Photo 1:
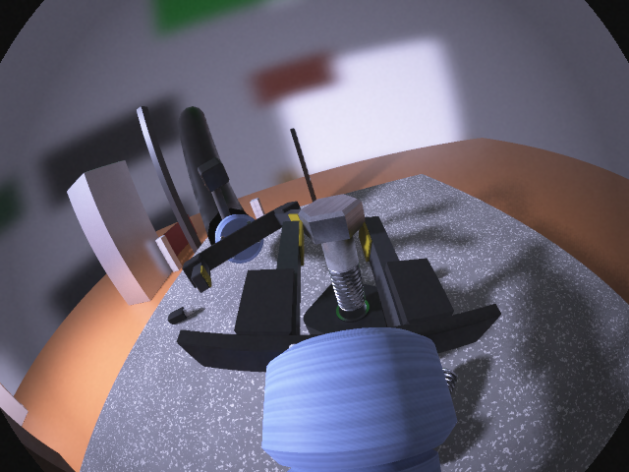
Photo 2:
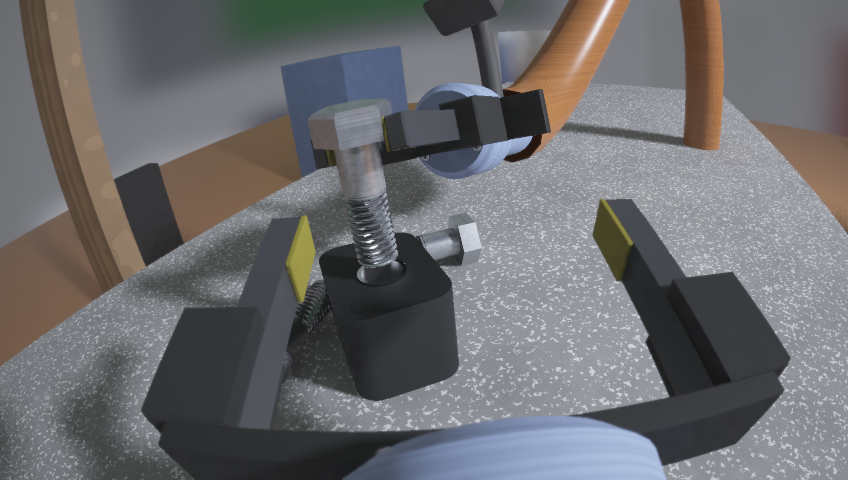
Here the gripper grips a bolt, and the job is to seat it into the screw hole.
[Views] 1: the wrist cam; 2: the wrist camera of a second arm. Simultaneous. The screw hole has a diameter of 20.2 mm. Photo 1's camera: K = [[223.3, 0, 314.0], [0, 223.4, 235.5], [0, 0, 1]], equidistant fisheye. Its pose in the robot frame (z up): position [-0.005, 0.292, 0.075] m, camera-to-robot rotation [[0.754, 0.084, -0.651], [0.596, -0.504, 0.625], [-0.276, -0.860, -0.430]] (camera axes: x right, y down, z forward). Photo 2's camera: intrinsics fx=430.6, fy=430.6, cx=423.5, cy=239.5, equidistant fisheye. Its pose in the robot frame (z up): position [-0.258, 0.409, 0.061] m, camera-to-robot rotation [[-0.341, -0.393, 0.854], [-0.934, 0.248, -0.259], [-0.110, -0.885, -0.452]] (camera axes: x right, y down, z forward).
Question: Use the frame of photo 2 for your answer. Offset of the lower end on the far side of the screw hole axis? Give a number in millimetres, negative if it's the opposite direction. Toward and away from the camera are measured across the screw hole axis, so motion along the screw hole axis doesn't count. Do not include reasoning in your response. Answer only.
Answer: 0.6
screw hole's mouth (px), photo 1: (352, 308)
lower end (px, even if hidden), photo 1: (351, 301)
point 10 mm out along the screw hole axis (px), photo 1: (349, 298)
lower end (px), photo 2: (378, 258)
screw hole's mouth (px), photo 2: (381, 270)
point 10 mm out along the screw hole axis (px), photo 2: (378, 252)
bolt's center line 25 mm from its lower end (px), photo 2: (368, 210)
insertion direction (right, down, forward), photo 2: [0.11, 0.89, 0.45]
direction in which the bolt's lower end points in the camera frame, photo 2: [0.13, 0.89, 0.45]
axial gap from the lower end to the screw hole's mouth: 6.8 mm
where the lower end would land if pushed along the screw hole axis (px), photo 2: (380, 270)
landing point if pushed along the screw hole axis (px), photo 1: (353, 308)
